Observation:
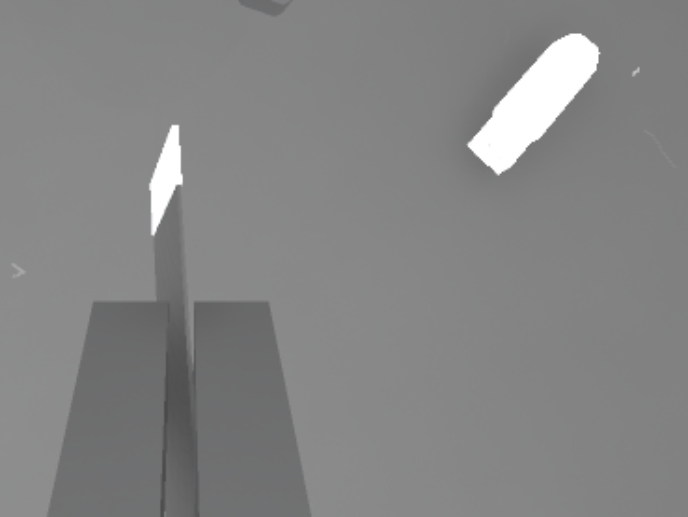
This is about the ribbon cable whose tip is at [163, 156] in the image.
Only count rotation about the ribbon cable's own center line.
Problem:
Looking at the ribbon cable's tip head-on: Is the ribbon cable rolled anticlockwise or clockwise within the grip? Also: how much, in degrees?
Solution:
10 degrees anticlockwise
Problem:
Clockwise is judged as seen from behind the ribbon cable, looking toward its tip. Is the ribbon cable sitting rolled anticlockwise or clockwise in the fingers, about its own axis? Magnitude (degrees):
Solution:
10 degrees clockwise
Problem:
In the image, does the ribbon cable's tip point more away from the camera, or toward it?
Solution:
away
